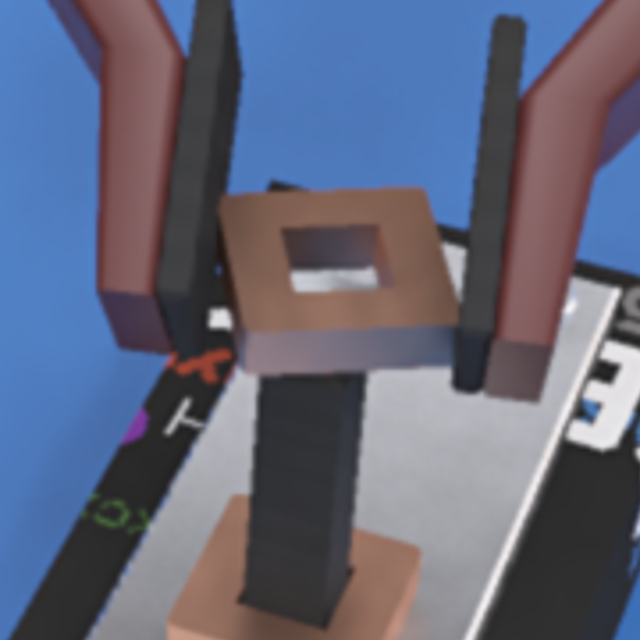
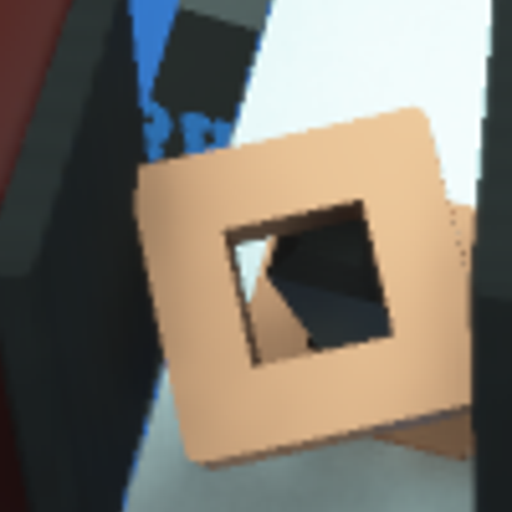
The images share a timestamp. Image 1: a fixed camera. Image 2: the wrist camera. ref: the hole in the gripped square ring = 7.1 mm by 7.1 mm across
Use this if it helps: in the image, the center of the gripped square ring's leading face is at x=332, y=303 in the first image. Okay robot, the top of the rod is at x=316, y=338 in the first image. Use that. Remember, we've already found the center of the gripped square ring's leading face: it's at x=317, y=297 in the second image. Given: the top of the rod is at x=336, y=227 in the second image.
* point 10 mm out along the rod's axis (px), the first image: x=325, y=228
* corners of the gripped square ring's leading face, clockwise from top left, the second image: x=143, y=187, x=430, y=122, x=500, y=407, x=202, y=473
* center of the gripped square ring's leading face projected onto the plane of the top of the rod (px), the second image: x=318, y=298
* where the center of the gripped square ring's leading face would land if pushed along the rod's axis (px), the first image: x=332, y=305
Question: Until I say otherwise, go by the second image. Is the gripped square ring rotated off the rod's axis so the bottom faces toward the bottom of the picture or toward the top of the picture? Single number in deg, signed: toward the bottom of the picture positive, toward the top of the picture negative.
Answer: 0
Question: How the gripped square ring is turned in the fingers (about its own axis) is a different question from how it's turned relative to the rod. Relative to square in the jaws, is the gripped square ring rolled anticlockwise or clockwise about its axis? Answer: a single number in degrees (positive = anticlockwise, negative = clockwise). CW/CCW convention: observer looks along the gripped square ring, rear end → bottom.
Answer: +15
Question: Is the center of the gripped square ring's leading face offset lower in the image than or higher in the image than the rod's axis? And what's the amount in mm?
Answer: lower, 3.7 mm
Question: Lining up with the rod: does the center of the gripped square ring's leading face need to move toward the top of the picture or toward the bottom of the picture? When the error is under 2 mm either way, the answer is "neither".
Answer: up
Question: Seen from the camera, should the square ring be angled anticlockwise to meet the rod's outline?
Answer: No
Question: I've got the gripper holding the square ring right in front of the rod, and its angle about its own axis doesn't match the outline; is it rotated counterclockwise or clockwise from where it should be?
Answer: It's rotated 28° counterclockwise from where it should be.
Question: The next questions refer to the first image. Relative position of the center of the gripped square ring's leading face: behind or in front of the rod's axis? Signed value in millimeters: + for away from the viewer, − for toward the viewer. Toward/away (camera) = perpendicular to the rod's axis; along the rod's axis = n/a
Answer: +3.7
